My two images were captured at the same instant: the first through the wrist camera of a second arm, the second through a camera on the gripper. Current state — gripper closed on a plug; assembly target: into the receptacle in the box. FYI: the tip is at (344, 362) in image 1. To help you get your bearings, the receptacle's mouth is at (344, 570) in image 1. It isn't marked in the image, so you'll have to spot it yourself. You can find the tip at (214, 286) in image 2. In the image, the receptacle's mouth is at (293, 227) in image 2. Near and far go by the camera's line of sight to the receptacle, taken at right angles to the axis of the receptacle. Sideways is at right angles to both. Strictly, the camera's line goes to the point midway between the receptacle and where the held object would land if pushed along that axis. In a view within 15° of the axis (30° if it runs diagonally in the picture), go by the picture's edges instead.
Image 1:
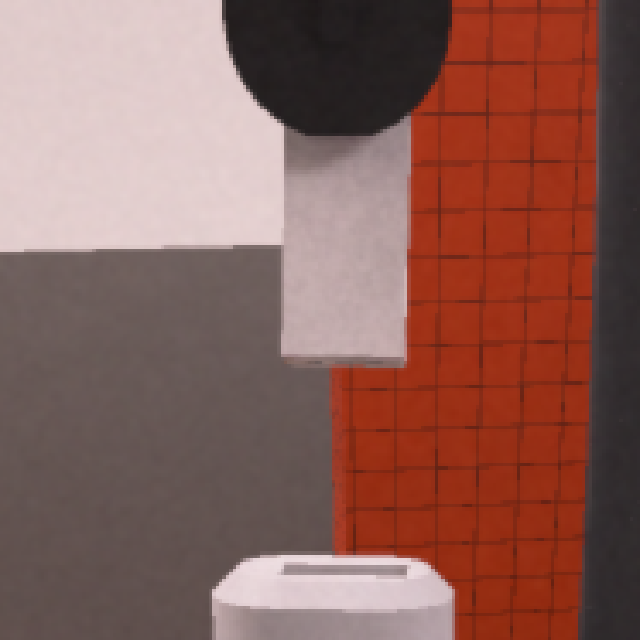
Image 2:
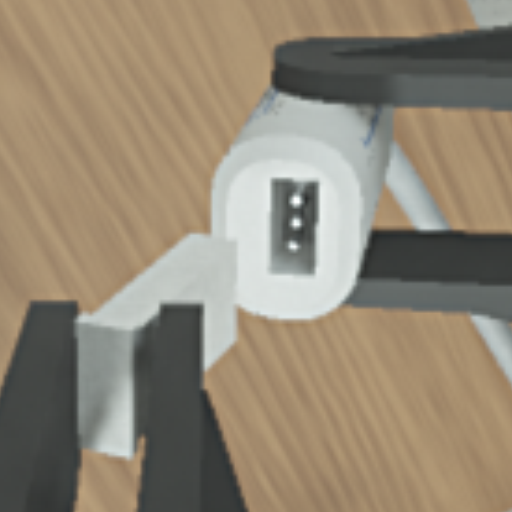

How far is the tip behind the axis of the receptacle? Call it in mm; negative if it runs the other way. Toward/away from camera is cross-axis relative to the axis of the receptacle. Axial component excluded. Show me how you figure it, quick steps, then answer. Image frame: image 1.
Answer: Image 1: tip at (344, 362), receptacle at (344, 570)
Image 2: tip at (214, 286), receptacle at (293, 227)
Let g be the gap along the axis, d the offset away from image 1's camera, and s the offset to the right in image 1
s ≈ -0.1 mm
In image 1 it looks 20.6 mm out along the axis: 0.98 g + 0.18 d = 20.6
In image 2 it looks -5.6 mm across the axis (right is positive): -0.92 d - 0.39 s = -5.6
Solving: g = 19.9 mm, d = 6.1 mm
Answer: 6.1

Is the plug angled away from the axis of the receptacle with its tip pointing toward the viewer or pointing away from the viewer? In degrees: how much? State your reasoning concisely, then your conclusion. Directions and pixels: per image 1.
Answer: If it were straight, the plug would be seen about 88° from end-on
It's seen about 98° from end-on
Its rear end leans 98 - 88 = 10° away from the viewer, so its tip points toward the viewer
Answer: Toward, 10°

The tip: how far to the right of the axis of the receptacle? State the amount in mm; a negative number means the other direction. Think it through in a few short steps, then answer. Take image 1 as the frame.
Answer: Tip at (344, 362), receptacle at (344, 570)
Gap along the axis ≈ 19.8 mm
Pushed straight in, it lands at (343, 559)
Its miss has a component of 0.8 px to the left
Scale that way ≈ 9.93 px/mm
Offset = 0.8 / 9.93 = 0.1 mm
Answer: -0.1
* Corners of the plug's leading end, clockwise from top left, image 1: (281, 357), (404, 360), (405, 368), (286, 365)
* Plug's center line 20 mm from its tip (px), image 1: (348, 156)
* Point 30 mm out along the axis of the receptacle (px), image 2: (253, 322)
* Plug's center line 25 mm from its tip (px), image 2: (123, 371)
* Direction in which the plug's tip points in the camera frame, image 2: [0.37, -0.36, 0.86]
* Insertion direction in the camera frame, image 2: [0.20, -0.39, 0.90]
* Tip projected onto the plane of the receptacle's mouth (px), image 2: (244, 227)

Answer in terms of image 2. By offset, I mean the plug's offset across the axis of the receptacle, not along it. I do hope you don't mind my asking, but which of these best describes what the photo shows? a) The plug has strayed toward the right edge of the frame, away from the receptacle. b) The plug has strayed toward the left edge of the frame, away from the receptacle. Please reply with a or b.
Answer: b

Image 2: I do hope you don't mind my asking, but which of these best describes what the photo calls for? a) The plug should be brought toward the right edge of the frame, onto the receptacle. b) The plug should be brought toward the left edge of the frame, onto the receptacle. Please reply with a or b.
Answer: a
